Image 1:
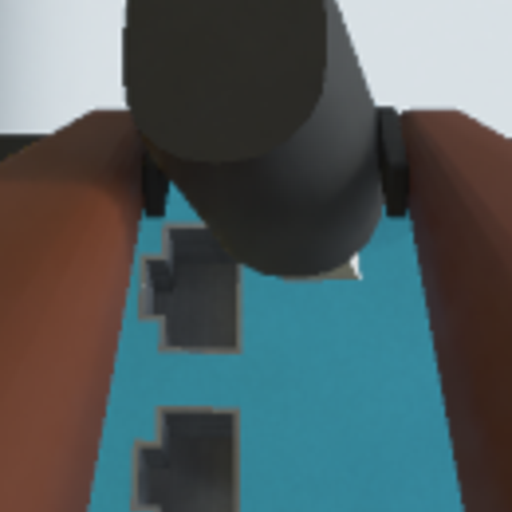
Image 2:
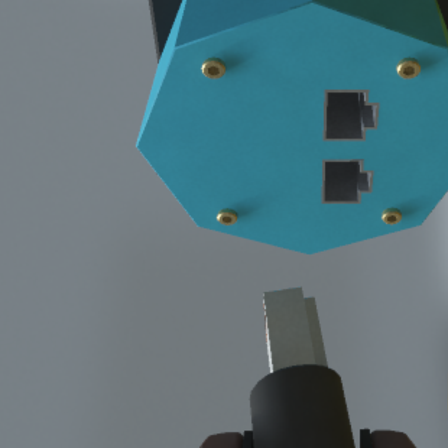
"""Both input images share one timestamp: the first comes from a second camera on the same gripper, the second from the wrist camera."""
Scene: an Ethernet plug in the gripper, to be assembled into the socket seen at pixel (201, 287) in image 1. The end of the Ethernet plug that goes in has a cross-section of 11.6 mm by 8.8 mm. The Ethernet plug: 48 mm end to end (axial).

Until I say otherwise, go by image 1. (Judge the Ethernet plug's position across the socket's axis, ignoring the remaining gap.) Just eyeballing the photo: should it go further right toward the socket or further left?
It should go further left.

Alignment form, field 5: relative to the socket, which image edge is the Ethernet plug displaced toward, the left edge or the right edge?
Right edge

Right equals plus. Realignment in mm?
-11.7 mm

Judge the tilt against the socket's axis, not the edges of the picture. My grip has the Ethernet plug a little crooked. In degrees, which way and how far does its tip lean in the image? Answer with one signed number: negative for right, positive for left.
-9°
